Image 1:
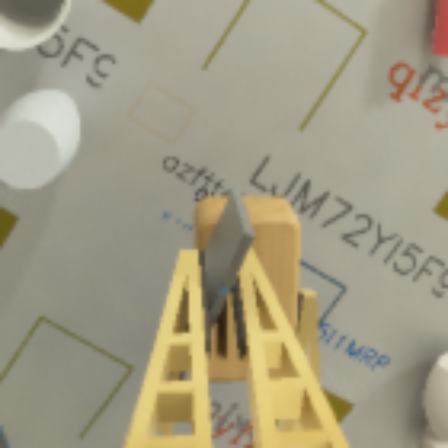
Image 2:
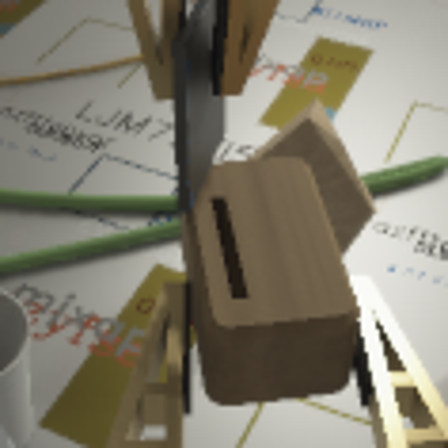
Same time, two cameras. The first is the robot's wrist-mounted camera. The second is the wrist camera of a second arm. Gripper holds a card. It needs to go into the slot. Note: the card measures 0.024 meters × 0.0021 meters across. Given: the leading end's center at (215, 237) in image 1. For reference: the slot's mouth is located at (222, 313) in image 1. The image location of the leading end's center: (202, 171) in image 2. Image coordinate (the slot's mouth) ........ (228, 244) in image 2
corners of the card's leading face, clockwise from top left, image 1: (232, 187), (241, 191), (199, 285), (190, 282)
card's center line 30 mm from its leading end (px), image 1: (223, 287)
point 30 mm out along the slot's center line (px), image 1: (232, 376)
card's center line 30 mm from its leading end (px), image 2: (200, 17)
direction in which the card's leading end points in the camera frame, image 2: [0.01, 0.85, 0.53]
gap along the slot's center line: 0.6 mm
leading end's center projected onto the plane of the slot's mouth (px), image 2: (202, 173)
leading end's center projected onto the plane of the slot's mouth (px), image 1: (215, 236)
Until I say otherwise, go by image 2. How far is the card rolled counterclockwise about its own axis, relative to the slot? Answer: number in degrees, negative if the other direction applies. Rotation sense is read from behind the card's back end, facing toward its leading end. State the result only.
-22.6
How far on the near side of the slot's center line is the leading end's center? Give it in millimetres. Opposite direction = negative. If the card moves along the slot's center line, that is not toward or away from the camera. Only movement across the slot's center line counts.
-18.5
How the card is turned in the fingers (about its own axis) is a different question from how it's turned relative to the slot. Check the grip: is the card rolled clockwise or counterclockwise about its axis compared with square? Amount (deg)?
clockwise, 22.6°
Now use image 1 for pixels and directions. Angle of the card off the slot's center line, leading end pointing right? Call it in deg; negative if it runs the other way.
+0.5
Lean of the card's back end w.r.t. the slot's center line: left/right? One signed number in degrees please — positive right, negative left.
-0.5
